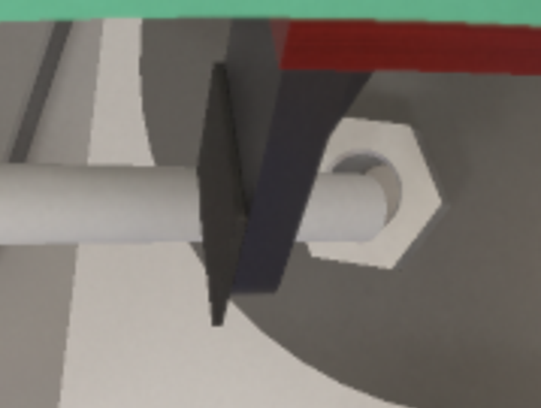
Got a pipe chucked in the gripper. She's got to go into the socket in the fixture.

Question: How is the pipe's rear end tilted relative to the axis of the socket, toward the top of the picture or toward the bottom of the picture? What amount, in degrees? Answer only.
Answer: 2° down
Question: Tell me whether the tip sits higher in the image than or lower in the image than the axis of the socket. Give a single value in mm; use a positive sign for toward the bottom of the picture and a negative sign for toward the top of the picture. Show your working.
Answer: Tip at [362, 208], socket at [360, 191]
Gap along the axis ≈ 12.8 mm
Pushed straight in, it lands at [389, 214]
Its miss has a component of 23.1 px toward the bottom of the picture
Scale that way ≈ 9.52 px/mm
Offset = 23.1 / 9.52 = 2.4 mm
Answer: +2.4
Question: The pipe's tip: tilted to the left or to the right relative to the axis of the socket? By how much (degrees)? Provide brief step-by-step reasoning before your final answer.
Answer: Tip at [362, 208]
30 mm back along its center line: [94, 203]
If it were straight, that would be at [273, 188]
The difference has a component of 202.0 px to the left
At about 12.07 px/mm, that's 202.0 / 12.07 = 16.7 mm
Its rear end leans asin(16.7 / 30) = 34° that way, so its tip points to the right
Answer: 34° right
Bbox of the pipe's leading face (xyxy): [340, 174, 386, 242]
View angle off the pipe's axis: 47°
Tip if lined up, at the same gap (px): [331, 182]
